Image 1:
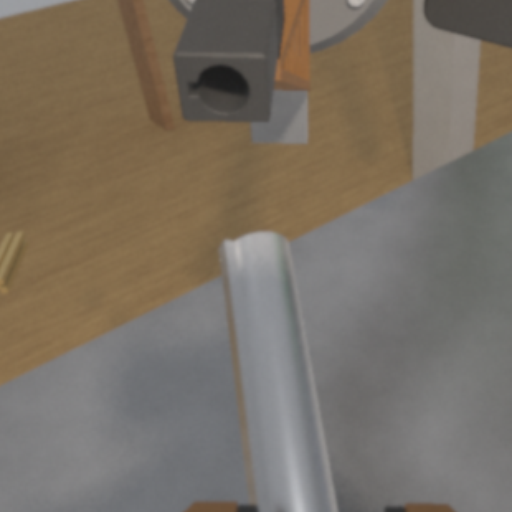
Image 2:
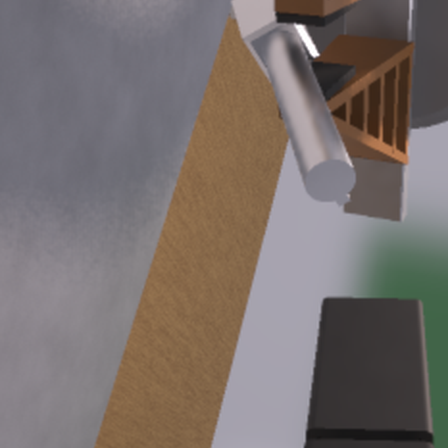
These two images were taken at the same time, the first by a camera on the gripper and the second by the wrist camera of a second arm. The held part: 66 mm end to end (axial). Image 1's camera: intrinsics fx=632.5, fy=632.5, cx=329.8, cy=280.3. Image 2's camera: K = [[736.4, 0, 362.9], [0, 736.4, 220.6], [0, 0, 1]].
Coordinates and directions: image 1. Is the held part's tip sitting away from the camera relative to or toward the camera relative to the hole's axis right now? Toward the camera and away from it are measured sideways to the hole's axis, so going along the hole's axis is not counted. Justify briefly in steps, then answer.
Image 1: tip at (259, 249), hole at (222, 90)
Image 2: tip at (330, 181), hole at (371, 344)
Let g be the gap along the axis, d the offset away from image 1's camera, and s the offset to the right in image 1
s ≈ 9.3 mm
In image 1 it looks 18.8 mm out along the axis: 0.5 g + 0.86 d - 0.07 s = 18.8
In image 2 it looks 25.2 mm out along the axis: 0.62 g - 0.18 d + 0.77 s = 25.2
Solving: g = 30.5 mm, d = 4.9 mm
Final answer: away
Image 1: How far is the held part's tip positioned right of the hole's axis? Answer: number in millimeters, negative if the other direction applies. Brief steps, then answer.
Tip at (259, 249), hole at (222, 90)
Gap along the axis ≈ 30.6 mm
Pushed straight in, it lands at (273, 128)
Its miss has a component of 56.8 px right
Scale that way ≈ 6.1 px/mm
Offset = 56.8 / 6.1 = 9.3 mm
Final answer: 9.3
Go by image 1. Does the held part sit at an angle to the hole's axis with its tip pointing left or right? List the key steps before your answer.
Tip at (259, 249)
30 mm back along its center line: (293, 469)
If it were straight, that would be at (235, 445)
The difference has a component of 67.8 px right
At about 9.16 px/mm, that's 67.8 / 9.16 = 7.4 mm
Its rear end leans asin(7.4 / 30) = 14° that way, so its tip points left
Final answer: left
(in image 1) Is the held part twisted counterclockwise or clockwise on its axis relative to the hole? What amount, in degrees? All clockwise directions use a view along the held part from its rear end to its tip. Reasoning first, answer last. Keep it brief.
Across its tip, its midline runs from (226, 244) to (290, 253)
Matched to the hole, that would run from (224, 253) to (293, 244)
So it's rolled about 26° clockwise
Final answer: clockwise, 26°
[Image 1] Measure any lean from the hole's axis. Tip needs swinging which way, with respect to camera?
Away from the camera.
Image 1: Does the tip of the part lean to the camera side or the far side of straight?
It leans to the camera side, by 13°.
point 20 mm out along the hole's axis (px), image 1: (205, 160)
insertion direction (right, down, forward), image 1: [0.00, -0.71, 0.71]
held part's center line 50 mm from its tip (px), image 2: (278, 39)
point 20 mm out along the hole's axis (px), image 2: (373, 260)
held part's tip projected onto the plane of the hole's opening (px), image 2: (314, 290)
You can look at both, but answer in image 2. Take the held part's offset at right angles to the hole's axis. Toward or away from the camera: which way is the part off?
Toward the camera
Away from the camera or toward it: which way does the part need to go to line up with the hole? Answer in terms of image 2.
away
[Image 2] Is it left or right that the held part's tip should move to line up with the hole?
right
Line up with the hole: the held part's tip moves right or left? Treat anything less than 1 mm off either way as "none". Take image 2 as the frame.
right
